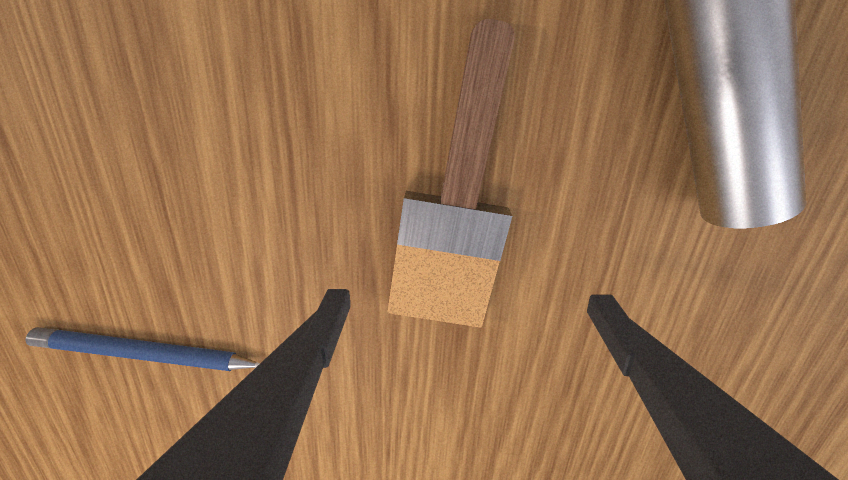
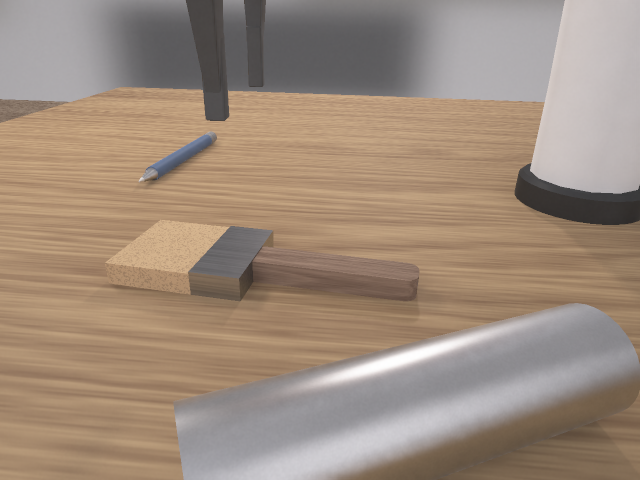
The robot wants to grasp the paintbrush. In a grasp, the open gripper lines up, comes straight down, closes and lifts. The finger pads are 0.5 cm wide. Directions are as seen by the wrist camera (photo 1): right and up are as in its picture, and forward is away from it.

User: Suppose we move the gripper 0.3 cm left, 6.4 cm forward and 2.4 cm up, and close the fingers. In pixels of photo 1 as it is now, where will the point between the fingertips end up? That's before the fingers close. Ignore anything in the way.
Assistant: (447, 231)

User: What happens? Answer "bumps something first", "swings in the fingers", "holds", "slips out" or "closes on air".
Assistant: closes on air
